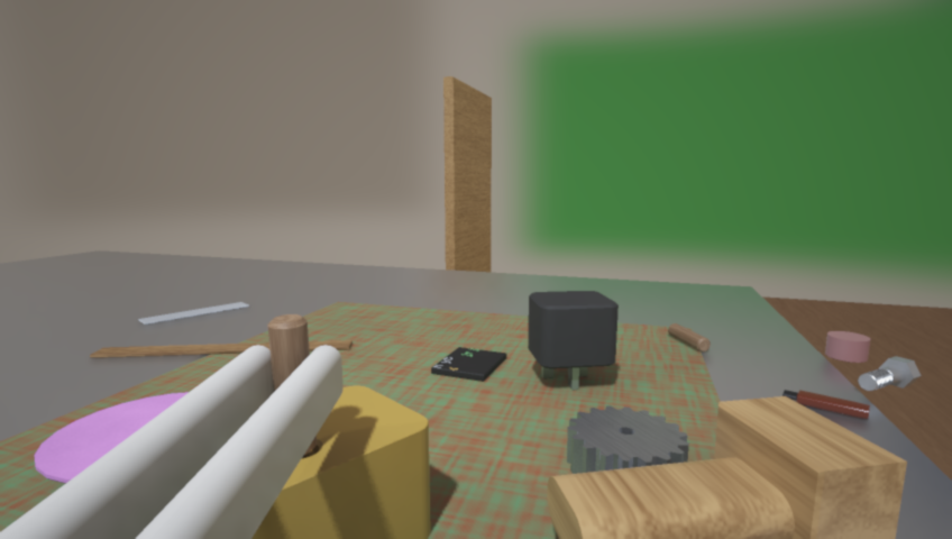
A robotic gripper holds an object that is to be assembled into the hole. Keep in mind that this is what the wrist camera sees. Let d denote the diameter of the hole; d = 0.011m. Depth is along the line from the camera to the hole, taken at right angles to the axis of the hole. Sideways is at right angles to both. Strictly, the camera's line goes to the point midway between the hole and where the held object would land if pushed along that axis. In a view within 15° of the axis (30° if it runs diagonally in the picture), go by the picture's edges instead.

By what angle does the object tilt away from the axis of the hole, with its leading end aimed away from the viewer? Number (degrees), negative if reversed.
2.7
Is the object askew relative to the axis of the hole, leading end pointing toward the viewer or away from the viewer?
Away
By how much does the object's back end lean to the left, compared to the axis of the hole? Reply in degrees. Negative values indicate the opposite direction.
1.2
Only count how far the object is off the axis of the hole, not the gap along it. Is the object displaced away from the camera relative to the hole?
No
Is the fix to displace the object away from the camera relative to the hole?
Yes
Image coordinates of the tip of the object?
(298, 449)
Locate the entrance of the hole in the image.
(300, 448)
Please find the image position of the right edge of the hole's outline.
(319, 445)
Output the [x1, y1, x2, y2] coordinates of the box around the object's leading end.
[284, 442, 312, 457]
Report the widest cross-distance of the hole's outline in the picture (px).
39
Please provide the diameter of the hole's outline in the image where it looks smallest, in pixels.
17
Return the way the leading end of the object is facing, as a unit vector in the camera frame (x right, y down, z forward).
[0.00, 0.98, 0.22]
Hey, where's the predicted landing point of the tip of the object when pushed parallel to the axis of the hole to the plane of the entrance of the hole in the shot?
(298, 450)
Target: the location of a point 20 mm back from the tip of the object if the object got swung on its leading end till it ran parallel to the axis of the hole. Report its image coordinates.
(294, 386)
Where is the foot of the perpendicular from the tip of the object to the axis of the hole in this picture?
(300, 447)
